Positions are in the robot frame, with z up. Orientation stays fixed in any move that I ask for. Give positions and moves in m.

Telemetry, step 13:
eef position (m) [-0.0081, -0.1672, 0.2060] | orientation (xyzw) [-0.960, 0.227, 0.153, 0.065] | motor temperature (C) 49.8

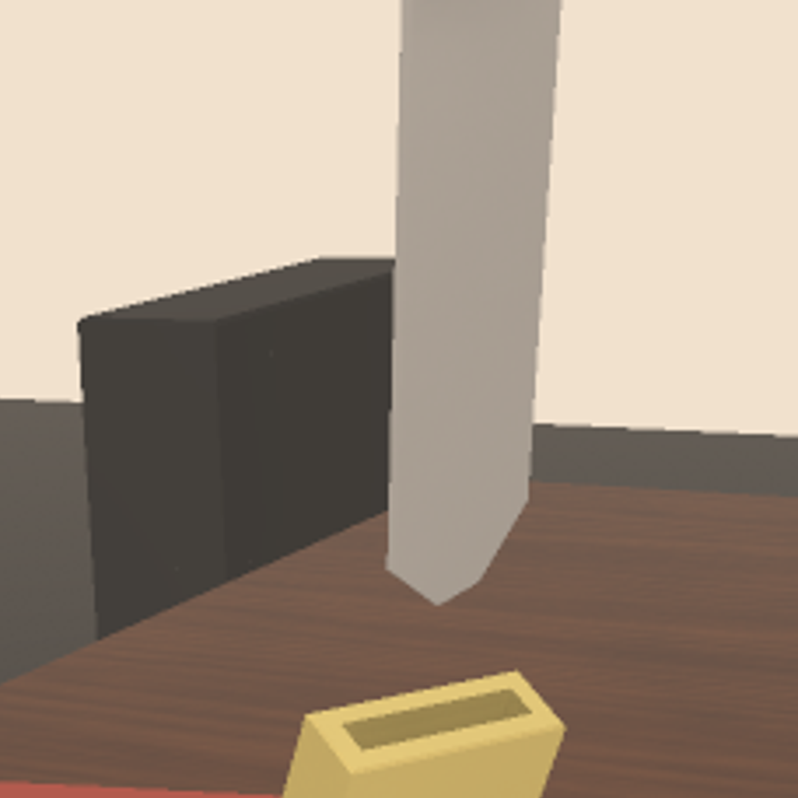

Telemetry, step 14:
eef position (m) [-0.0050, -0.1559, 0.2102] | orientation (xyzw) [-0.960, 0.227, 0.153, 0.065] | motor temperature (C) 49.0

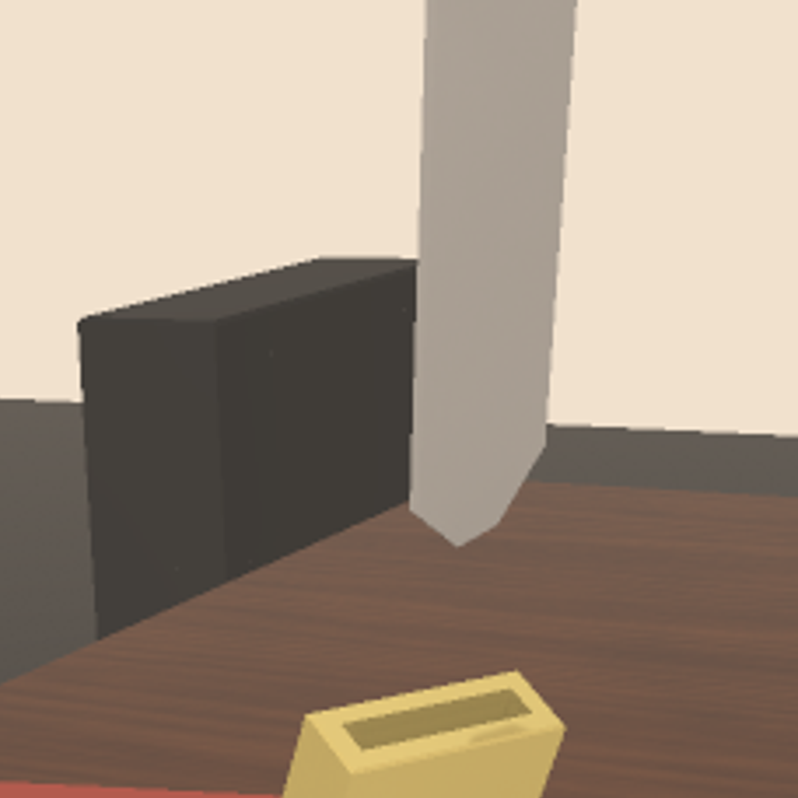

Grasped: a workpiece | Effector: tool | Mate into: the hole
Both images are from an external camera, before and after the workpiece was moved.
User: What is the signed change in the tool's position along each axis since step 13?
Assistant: [0.0031, 0.0113, 0.0042]
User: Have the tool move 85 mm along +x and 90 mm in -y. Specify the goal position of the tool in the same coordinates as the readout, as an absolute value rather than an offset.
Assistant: [0.0800, -0.2459, 0.2102]
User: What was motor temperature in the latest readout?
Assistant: 49.0 C
